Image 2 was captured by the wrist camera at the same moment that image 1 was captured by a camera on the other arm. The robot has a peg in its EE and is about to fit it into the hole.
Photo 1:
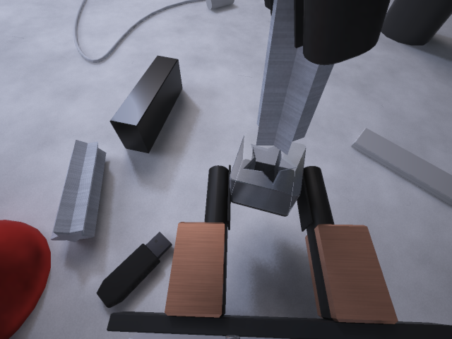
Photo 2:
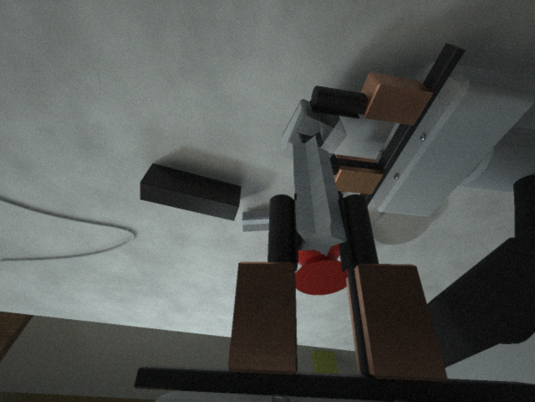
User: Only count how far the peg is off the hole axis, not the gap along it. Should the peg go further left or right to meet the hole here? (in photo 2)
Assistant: right
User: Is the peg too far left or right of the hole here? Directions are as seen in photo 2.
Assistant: left
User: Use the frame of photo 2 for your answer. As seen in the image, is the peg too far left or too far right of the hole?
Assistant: Too far left
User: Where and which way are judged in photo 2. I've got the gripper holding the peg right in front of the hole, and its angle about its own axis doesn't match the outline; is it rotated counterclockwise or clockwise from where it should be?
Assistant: It's rotated 10.7° counterclockwise from where it should be.
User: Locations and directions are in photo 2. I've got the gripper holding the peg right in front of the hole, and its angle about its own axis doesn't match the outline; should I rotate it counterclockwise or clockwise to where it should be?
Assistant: Rotate it 10.7° clockwise.
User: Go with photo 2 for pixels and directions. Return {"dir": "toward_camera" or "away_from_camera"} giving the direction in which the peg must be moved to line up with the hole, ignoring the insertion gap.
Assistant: {"dir": "away_from_camera"}
